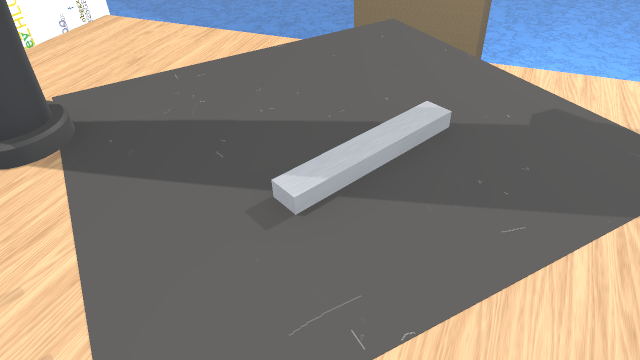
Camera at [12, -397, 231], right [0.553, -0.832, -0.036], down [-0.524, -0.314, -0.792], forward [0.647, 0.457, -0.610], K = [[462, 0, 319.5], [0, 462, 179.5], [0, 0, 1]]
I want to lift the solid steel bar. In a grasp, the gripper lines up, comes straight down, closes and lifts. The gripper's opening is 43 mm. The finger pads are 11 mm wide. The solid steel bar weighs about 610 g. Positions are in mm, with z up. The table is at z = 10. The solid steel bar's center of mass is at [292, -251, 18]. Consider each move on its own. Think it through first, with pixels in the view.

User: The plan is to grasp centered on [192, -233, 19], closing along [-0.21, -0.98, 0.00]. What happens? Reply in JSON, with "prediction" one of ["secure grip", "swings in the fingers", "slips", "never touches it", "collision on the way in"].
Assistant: Open fingertips: [258, 198] and [298, 227]
Their height above the table: 9 mm
Way in: clear.
Between the pads: nothing. They close 8 mm to the side of it.
Answer: {"prediction": "never touches it"}

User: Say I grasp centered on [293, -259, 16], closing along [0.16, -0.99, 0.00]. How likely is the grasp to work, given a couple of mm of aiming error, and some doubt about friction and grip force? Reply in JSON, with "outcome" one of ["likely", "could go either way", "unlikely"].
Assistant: Open fingertips: [355, 149] and [405, 160]
Their height above the table: 6 mm
Way in: a finger hits the solid steel bar at [351, 143].
Answer: {"outcome": "unlikely"}

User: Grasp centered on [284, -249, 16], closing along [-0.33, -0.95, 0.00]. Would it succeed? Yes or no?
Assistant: Open fingertips: [345, 146] and [380, 169]
Their height above the table: 6 mm
Way in: clear.
The fingers overlap it by 11 mm from their tips.
Width at the pads: 27 mm
Once gripped, the pads press on it head-on.
Weight: about 610 g
Center of mass: [369, 150], 8 mm horizontally from the middle of where it's gripped
The pads can hold that.
Answer: Yes

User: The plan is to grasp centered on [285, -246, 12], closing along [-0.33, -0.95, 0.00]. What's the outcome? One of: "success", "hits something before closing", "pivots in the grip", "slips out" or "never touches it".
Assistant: Open fingertips: [343, 148] and [378, 171]
Their height above the table: 2 mm
Way in: clear.
The fingers overlap it by 14 mm from their tips.
Width at the pads: 27 mm
Once gripped, the pads press on it head-on.
Weight: about 610 g
Center of mass: [369, 150], 8 mm horizontally from the middle of where it's gripped
The pads can hold that.
Answer: success

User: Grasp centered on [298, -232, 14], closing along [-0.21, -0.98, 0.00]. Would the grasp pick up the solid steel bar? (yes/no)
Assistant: Open fingertips: [334, 135] and [372, 154]
Their height above the table: 4 mm
Way in: a finger hits the solid steel bar at [378, 140].
Answer: no
